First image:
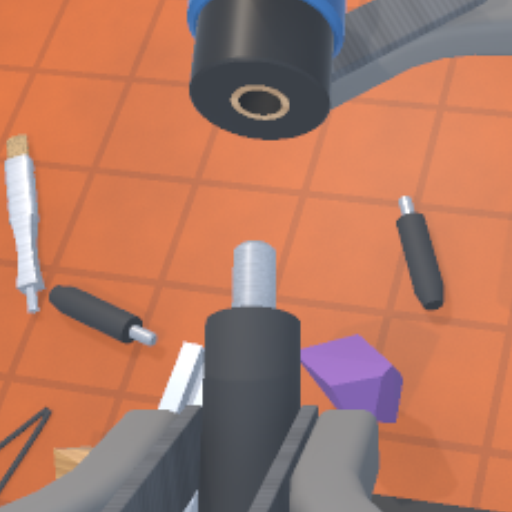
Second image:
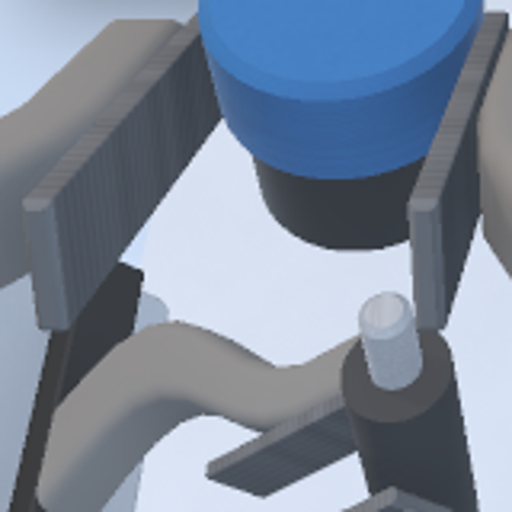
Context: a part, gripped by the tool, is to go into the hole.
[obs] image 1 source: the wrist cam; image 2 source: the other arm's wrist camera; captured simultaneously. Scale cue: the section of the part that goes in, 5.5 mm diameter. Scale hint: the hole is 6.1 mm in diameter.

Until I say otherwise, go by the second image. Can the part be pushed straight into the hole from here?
Not yet. Swing the part's rear end 3° farther from the camera, pivoting on its tip. Shift the part 1.0 mm right and 1.0 mm farther from the camera. Then slide it straight in.
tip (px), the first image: [255, 246]
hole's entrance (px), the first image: [260, 102]
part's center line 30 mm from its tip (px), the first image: [250, 469]
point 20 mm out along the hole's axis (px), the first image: [249, 226]
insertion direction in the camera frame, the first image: [-0.02, -0.91, 0.41]
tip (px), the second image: [383, 310]
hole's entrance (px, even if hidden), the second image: [369, 161]
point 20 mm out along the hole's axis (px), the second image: [389, 281]
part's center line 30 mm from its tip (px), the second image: [416, 461]
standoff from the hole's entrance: 23.5 mm
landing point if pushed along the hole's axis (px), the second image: [360, 172]
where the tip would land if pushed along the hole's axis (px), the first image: [267, 99]

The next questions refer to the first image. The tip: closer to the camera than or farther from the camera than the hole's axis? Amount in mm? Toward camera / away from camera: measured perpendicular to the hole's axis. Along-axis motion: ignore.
closer, 1.1 mm

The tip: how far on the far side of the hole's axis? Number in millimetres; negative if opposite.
-1.1
